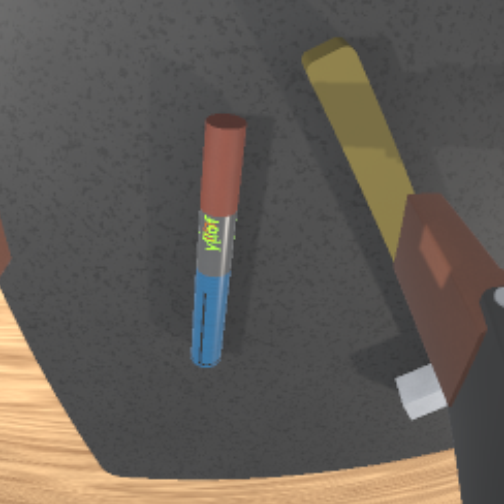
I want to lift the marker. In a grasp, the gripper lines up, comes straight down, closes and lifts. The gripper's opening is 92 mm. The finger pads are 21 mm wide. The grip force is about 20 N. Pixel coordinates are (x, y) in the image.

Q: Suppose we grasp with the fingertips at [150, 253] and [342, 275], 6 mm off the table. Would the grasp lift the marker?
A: Yes
